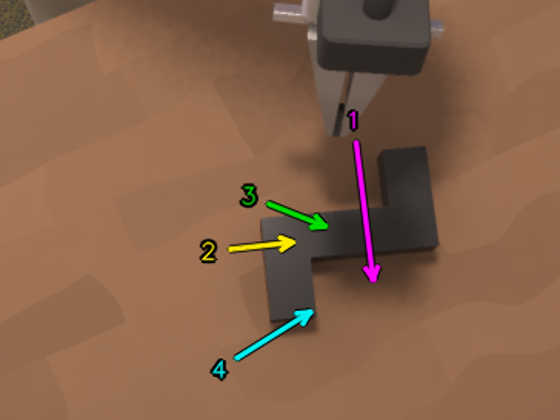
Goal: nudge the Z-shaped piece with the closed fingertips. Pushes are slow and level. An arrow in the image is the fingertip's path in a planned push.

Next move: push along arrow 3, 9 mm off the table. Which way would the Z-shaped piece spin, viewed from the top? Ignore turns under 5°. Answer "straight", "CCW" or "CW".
CCW
